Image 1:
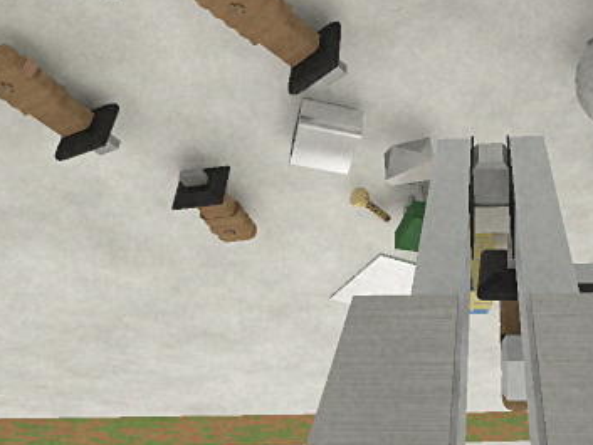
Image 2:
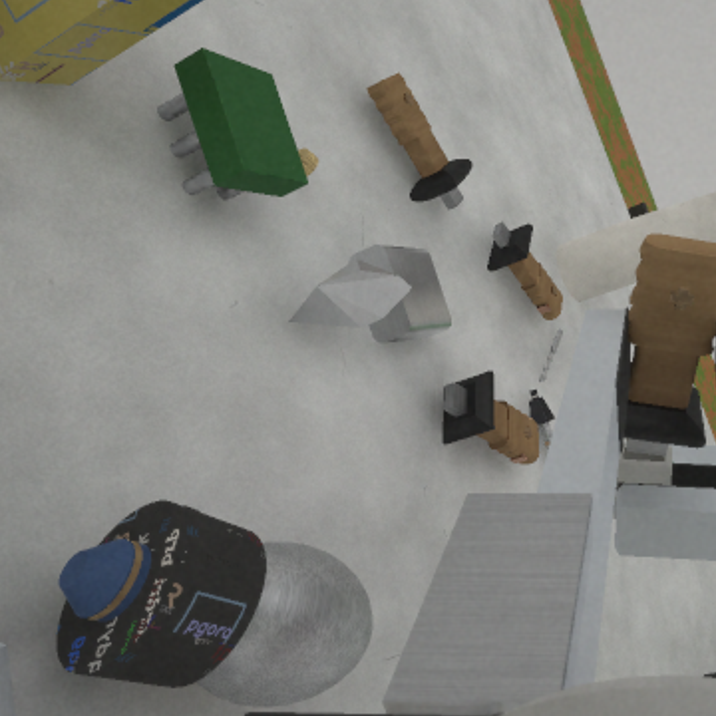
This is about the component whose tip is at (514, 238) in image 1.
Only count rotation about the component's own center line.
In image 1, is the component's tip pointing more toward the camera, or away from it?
toward
